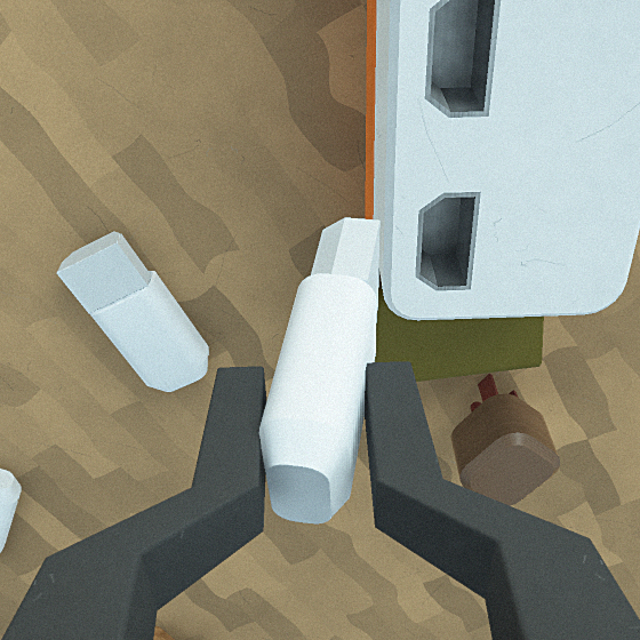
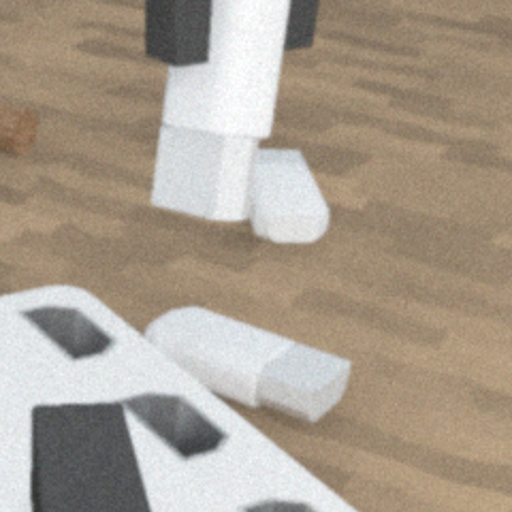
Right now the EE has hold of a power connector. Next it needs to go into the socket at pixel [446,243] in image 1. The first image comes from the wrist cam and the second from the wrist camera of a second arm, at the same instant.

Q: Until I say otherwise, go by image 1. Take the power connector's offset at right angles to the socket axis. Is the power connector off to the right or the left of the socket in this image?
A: The left

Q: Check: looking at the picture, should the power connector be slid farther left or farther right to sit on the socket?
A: Farther right

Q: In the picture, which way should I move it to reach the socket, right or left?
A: right

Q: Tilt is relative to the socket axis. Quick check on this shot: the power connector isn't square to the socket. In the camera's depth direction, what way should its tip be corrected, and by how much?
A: Away from the camera, 11°

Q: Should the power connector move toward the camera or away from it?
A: away

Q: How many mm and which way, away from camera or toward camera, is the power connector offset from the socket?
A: 16.0 mm toward the camera.

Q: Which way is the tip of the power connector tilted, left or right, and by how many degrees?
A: Right, 14 degrees

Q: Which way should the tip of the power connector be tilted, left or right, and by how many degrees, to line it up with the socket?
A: Left, 14 degrees

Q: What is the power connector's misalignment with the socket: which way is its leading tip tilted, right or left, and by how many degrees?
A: Right, 14 degrees
